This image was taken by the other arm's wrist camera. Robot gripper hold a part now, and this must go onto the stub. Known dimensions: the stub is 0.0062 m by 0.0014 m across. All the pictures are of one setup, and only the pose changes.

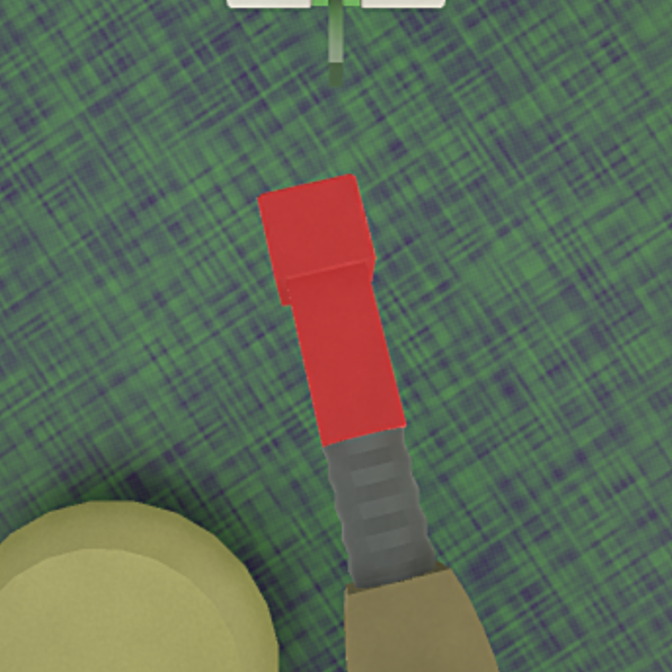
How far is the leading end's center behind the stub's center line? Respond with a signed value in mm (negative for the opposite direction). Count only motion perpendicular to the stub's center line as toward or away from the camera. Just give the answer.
2.4
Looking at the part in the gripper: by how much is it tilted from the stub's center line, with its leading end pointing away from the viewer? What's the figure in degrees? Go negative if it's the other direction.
-1

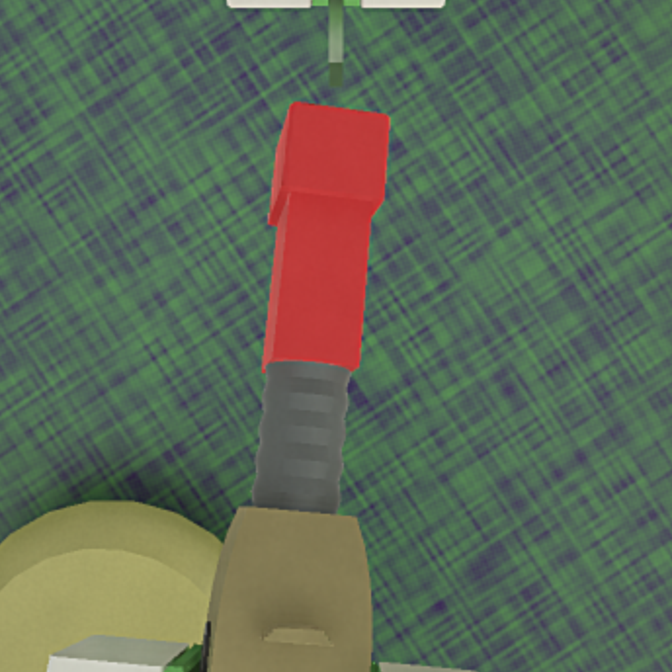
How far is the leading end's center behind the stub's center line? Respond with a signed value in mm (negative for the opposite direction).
-1.0
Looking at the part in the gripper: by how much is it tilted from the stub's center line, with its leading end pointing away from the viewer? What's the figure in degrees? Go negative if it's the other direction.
0

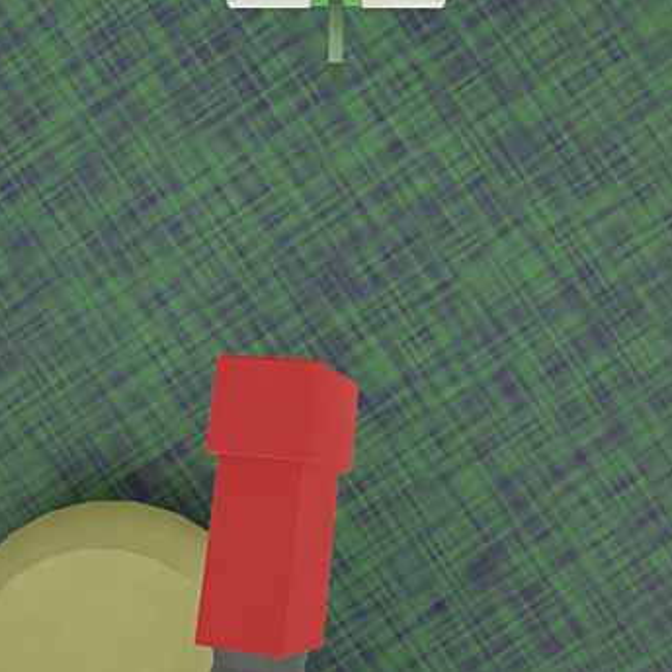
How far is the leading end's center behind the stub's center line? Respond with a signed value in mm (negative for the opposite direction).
0.5
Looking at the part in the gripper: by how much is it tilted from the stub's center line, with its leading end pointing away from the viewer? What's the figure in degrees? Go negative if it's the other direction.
0

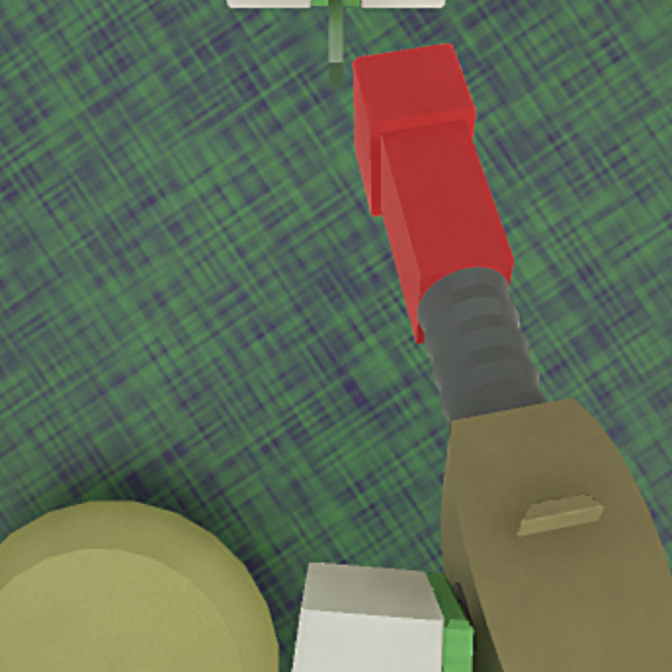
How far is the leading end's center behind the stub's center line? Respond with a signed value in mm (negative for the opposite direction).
-3.6
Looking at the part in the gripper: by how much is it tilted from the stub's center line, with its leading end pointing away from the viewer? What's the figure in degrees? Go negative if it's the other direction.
19

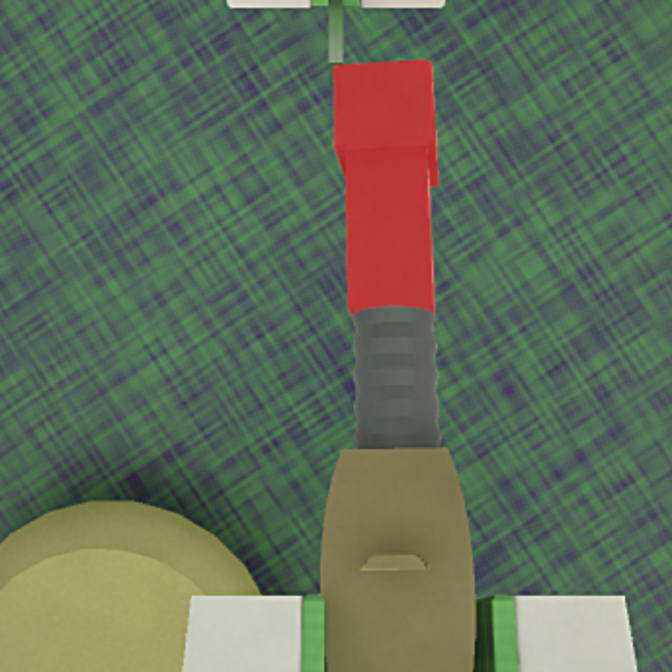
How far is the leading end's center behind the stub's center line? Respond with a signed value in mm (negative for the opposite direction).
0.3
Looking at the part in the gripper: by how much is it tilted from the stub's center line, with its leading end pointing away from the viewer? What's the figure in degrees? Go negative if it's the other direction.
0
